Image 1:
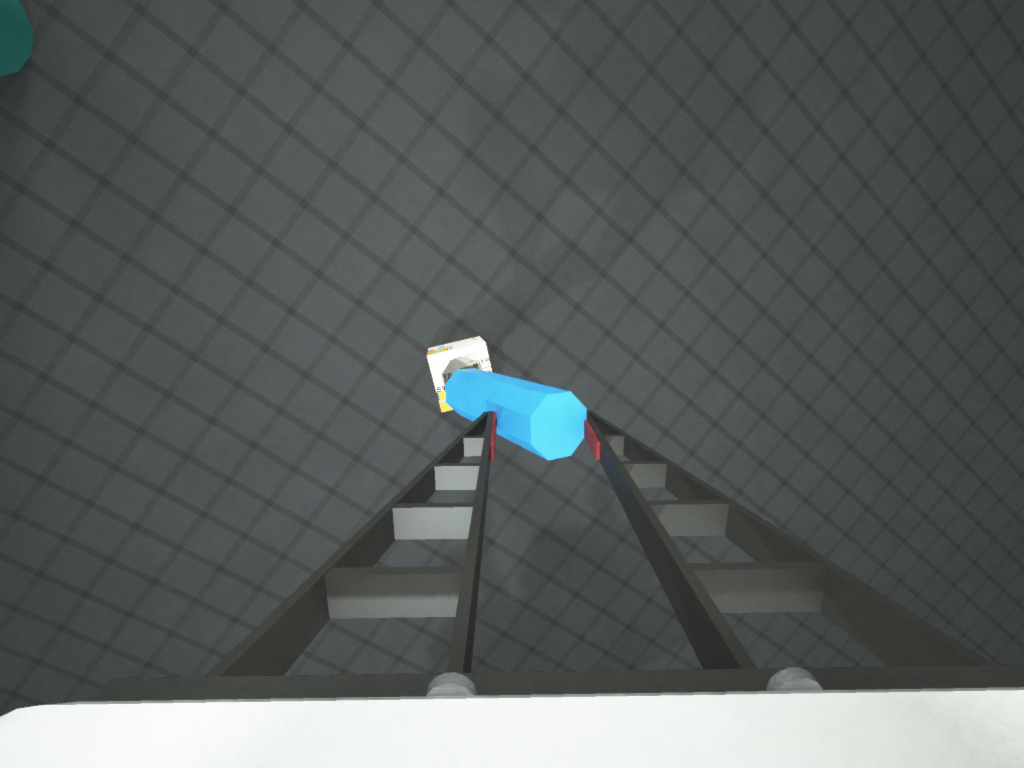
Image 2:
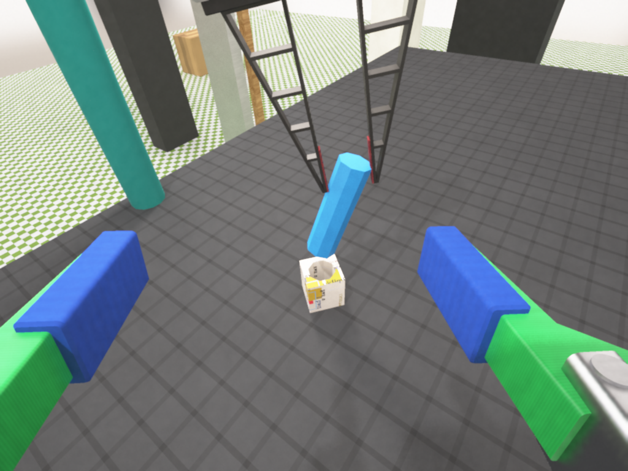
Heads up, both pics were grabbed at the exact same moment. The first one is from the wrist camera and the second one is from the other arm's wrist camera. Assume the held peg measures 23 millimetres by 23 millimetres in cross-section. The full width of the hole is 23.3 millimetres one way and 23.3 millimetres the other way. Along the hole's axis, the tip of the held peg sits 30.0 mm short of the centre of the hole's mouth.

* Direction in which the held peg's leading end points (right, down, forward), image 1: [-0.47, -0.13, 0.87]
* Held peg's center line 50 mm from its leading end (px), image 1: (513, 408)
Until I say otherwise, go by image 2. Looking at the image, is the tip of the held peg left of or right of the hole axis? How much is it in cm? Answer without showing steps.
Left, 0.01 cm
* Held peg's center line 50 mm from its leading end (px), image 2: (339, 200)
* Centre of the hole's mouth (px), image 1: (463, 377)
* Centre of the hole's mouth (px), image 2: (321, 270)
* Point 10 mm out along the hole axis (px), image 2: (321, 262)
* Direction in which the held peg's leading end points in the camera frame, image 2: [-0.28, 0.74, 0.62]
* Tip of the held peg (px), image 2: (320, 248)
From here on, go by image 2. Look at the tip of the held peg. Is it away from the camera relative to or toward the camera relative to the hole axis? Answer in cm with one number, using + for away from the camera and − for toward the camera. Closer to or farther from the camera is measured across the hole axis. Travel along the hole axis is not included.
-0.15
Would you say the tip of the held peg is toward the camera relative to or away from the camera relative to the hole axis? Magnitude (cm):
Toward, 0.15 cm
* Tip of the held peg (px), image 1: (466, 391)
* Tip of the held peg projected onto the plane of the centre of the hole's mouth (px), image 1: (463, 380)
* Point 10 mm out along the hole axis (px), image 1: (464, 380)
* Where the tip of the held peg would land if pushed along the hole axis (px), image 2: (321, 271)
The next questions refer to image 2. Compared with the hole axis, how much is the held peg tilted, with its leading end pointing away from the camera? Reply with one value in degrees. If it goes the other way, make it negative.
-3
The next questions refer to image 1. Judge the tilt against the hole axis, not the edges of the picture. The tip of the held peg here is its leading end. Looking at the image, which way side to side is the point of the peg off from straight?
Left
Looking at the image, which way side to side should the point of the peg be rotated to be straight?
Right
